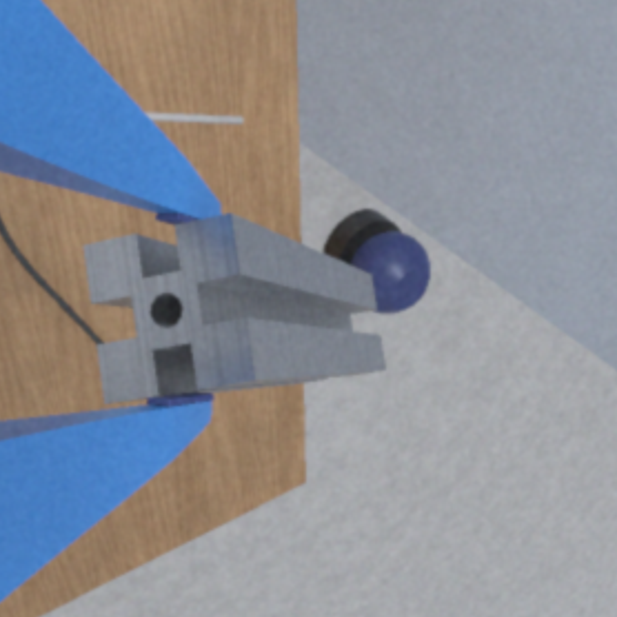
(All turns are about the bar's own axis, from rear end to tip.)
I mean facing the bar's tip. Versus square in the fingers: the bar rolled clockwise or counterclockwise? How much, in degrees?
Clockwise, 12 degrees

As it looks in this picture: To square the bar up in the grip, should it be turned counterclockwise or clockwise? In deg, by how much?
Clockwise, 12 degrees

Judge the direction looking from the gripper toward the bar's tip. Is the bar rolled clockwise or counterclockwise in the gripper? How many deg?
Counterclockwise, 12 degrees
